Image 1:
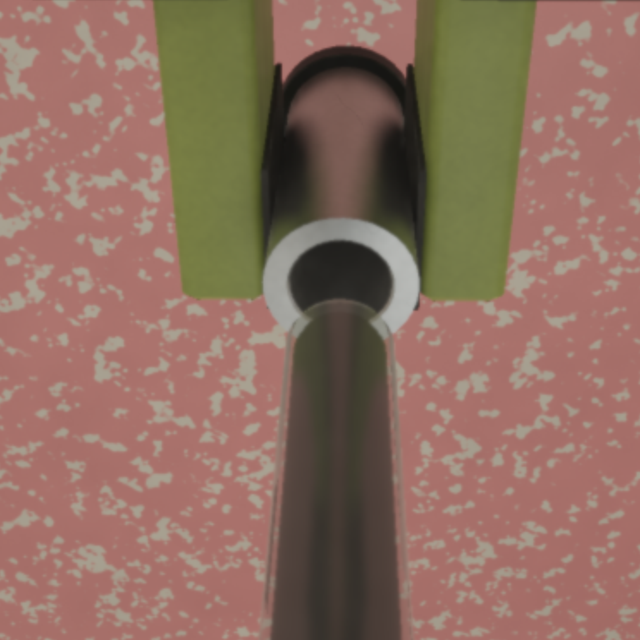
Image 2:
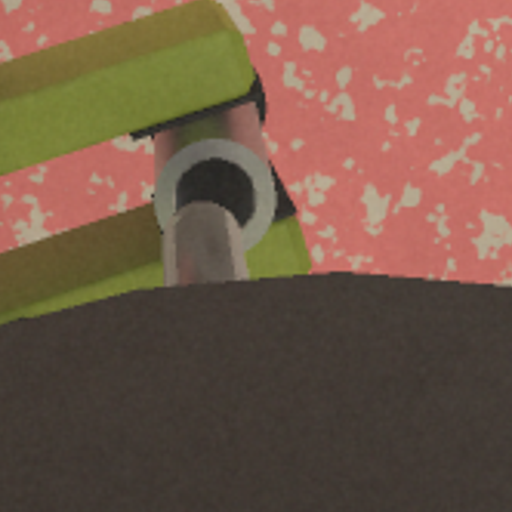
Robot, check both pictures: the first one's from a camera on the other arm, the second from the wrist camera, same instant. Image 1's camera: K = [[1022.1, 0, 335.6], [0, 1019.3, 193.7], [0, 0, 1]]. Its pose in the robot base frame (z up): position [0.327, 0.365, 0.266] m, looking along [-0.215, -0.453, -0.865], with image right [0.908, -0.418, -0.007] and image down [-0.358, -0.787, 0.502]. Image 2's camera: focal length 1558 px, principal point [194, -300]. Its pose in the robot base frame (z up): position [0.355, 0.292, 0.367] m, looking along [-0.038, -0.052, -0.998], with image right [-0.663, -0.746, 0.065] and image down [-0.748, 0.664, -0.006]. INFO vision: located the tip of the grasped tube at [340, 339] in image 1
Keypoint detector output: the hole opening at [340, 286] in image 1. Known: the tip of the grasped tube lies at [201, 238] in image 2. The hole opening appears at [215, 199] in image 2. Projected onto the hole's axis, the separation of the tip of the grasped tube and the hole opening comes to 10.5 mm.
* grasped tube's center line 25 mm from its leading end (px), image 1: [336, 607]
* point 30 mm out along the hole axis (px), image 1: [333, 551]
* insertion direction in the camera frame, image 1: [0.02, -0.46, 0.89]
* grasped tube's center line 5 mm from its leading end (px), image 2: [203, 255]
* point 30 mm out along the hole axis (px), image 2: [227, 309]
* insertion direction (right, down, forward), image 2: [-0.02, -0.02, 1.00]
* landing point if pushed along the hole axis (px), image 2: [198, 203]
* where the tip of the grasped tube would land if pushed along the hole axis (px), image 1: [342, 268]

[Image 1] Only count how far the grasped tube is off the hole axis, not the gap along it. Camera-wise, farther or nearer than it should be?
Nearer

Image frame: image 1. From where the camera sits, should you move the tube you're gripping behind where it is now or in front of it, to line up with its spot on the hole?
Behind
